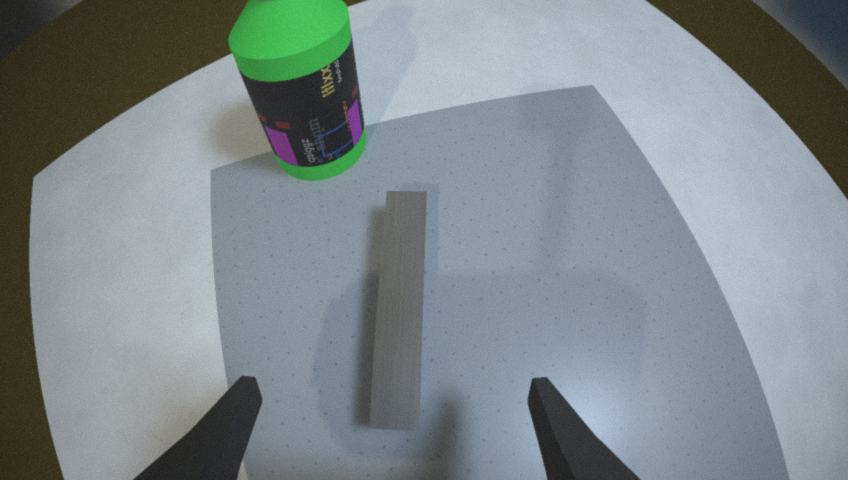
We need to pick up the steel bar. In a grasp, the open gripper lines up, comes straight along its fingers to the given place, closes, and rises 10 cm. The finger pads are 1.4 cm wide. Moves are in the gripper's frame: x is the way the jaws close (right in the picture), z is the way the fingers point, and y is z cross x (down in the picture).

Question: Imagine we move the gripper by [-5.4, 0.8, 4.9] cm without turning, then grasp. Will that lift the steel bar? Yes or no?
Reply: No
